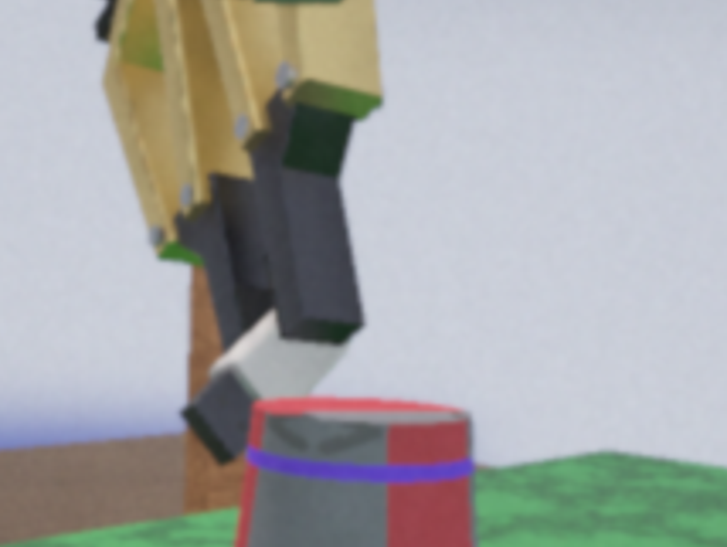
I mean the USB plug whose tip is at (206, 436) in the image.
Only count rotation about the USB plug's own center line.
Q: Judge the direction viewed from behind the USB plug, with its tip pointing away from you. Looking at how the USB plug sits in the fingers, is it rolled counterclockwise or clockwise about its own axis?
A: Counterclockwise
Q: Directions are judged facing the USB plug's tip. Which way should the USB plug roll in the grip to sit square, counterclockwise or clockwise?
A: Counterclockwise
